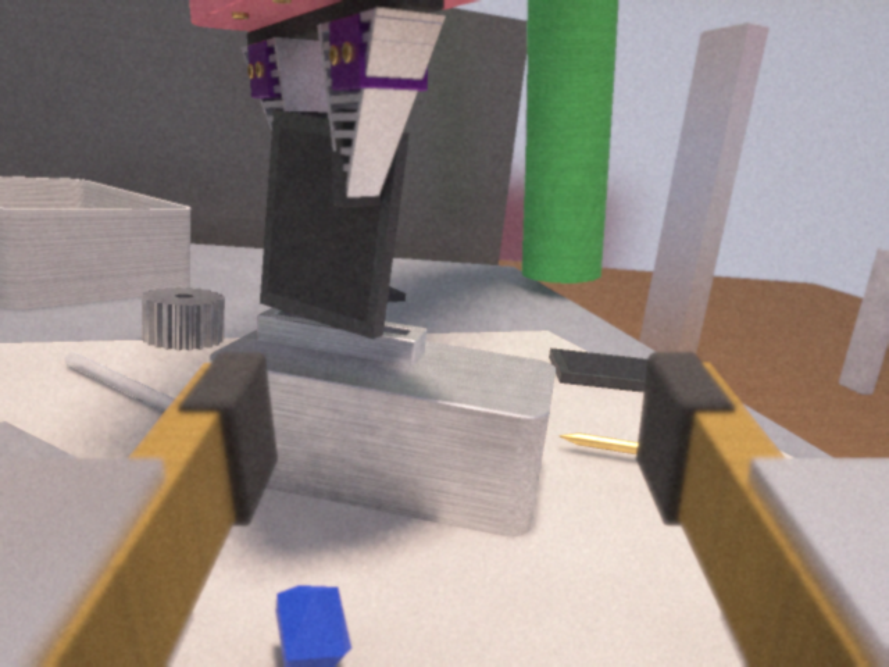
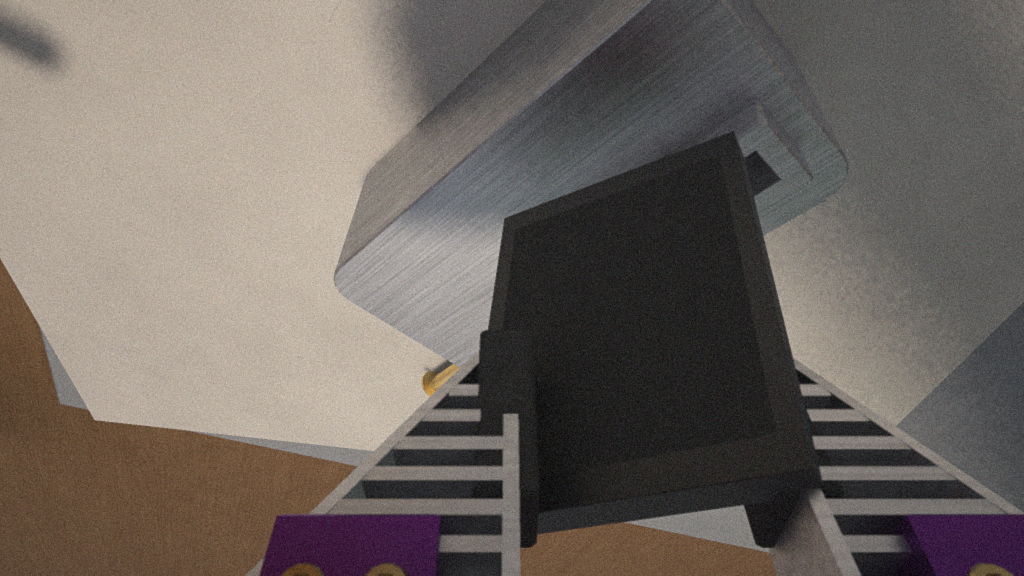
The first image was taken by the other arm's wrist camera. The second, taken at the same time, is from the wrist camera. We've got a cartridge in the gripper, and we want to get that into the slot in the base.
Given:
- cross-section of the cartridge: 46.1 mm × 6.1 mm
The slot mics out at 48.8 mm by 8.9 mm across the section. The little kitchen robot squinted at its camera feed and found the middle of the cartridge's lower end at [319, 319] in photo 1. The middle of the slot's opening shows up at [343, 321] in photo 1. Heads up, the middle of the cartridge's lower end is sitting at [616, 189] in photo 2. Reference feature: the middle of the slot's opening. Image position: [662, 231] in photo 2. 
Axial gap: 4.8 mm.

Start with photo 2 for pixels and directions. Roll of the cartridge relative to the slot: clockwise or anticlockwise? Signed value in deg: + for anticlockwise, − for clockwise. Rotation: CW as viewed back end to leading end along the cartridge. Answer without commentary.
-15
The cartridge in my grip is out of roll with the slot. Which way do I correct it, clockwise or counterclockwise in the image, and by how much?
Counterclockwise, by 15°.
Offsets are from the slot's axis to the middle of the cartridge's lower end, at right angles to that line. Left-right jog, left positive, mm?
-7.7 mm
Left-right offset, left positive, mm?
7.7 mm
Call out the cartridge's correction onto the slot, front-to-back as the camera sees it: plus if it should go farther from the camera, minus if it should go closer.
+16.8 mm
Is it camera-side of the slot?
Yes.
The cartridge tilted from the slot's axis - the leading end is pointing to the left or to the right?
Right
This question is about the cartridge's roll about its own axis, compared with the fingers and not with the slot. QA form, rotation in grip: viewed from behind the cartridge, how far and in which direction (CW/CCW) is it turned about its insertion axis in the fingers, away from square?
30° CCW
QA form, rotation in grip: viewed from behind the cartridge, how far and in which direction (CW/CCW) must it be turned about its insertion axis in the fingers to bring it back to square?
30° CW
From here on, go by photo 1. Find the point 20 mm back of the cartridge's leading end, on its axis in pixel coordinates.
[325, 260]
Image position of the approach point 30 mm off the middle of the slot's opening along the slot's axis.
[349, 238]
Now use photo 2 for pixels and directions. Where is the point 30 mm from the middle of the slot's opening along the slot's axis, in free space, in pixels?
[680, 343]
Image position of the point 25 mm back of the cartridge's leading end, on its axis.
[619, 284]
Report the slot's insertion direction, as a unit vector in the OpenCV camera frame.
[0.05, -0.72, 0.69]
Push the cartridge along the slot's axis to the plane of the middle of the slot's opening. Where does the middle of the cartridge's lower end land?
[615, 173]
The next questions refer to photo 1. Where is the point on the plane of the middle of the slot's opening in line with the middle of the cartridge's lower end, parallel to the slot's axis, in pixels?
[318, 333]
